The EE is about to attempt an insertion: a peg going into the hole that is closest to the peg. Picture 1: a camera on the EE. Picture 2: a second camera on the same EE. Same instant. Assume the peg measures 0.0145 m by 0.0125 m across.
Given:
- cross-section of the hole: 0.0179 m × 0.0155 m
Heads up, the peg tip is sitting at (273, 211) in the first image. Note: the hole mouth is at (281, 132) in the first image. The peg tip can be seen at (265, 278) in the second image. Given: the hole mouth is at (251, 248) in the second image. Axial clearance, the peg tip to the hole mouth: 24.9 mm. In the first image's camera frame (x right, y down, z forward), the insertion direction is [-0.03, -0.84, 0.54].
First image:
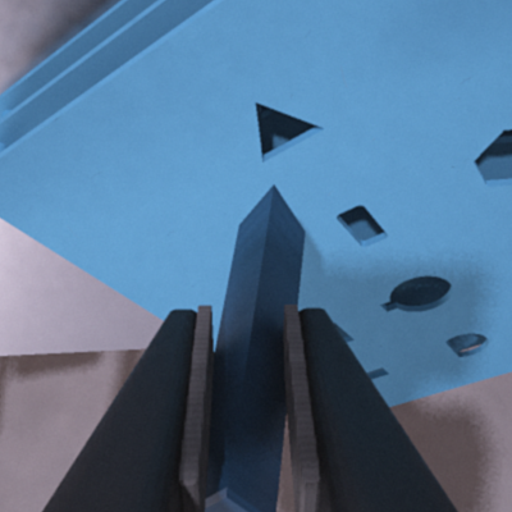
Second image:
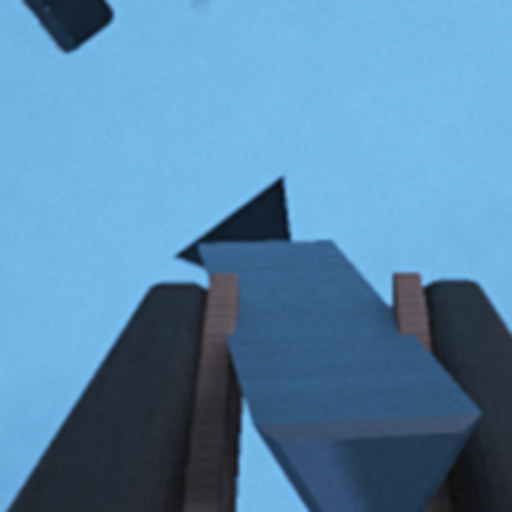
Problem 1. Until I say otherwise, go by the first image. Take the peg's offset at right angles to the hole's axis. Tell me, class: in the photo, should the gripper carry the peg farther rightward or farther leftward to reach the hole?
It should carry it farther rightward.

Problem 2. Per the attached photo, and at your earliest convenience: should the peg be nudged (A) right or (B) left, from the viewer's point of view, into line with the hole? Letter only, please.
A

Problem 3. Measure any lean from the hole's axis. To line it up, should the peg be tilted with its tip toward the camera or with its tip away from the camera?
Tilt it 3.6° with its tip toward the camera.

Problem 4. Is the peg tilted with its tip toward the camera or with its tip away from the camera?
It's tilted 3.6° with its tip away from the camera.

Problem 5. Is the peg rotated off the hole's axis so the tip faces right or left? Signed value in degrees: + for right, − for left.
+7.4

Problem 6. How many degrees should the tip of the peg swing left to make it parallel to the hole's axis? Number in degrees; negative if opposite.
+7.4

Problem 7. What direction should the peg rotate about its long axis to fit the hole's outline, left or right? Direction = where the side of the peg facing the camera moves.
Left

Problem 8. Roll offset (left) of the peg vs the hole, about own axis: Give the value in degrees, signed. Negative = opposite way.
-36.1
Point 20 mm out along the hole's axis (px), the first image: (284, 194)
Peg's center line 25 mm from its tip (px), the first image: (259, 304)
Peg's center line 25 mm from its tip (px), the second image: (293, 333)
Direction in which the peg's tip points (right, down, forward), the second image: [-0.19, -0.22, 0.96]
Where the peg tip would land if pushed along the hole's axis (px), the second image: (271, 248)
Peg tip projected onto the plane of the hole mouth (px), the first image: (270, 131)

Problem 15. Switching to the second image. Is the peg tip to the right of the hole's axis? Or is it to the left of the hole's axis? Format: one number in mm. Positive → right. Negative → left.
+2.5
